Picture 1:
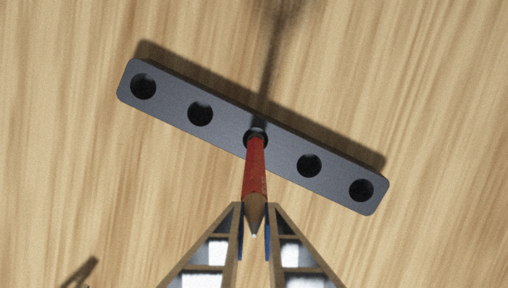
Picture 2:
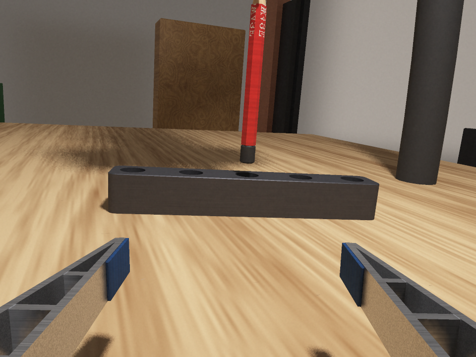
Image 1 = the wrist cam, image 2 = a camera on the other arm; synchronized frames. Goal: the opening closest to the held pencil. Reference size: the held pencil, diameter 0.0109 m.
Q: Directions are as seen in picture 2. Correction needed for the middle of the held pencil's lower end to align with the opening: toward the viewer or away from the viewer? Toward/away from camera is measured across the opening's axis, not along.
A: toward
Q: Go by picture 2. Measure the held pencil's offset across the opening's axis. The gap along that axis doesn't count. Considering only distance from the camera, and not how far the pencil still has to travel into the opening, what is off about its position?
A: It is too far from the camera
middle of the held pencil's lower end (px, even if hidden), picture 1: [255, 140]
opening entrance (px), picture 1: [255, 140]
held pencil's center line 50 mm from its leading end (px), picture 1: [255, 161]
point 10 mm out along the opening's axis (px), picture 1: [255, 143]
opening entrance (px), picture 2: [246, 174]
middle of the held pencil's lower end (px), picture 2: [247, 162]
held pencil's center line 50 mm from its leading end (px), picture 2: [252, 93]
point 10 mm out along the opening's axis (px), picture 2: [248, 161]
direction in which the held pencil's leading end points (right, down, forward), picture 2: [-0.07, 0.98, 0.20]
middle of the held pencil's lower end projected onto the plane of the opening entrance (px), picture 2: [246, 174]
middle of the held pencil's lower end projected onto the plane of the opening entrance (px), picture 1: [255, 137]
